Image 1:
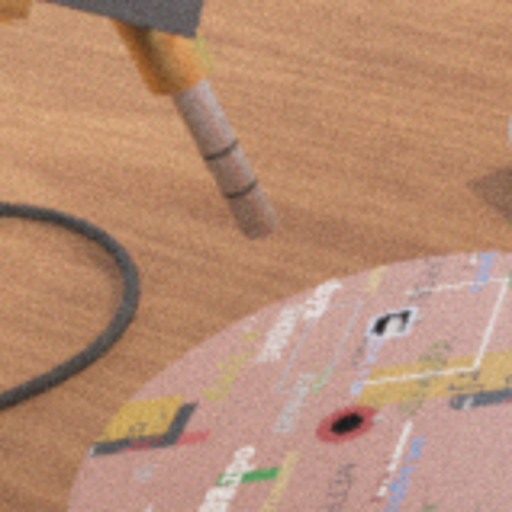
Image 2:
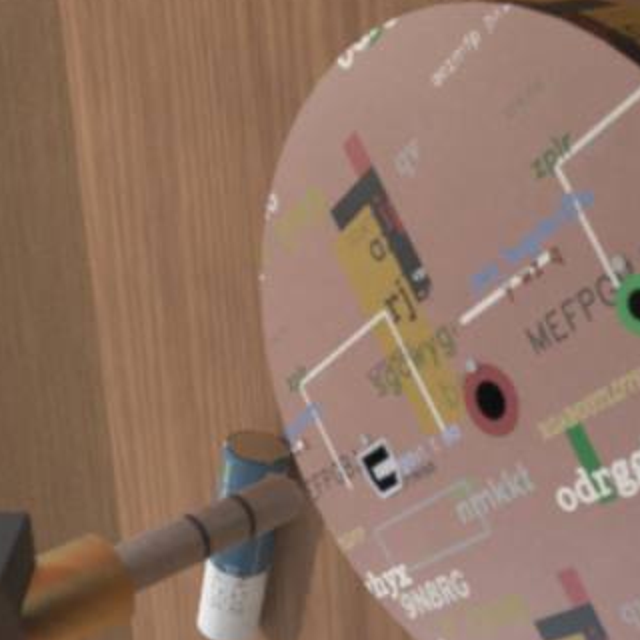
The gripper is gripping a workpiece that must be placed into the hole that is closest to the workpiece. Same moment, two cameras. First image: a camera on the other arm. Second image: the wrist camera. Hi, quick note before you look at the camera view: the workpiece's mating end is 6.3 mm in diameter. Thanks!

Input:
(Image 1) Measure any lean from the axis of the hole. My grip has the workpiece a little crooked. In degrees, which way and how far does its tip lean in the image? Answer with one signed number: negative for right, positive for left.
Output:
-4°
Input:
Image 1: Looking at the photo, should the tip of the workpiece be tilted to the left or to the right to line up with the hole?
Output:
To the left.
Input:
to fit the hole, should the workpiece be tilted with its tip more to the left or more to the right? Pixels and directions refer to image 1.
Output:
left
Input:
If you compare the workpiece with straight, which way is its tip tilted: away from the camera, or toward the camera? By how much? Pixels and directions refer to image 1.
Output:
Away from the camera, 3 degrees
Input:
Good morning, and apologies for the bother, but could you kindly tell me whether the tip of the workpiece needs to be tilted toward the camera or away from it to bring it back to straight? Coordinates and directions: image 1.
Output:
Toward
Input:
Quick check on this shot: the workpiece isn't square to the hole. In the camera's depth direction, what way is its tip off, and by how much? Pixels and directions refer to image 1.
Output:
Away from the camera, 3°
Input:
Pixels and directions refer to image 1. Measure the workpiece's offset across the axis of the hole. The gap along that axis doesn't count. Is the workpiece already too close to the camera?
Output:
No
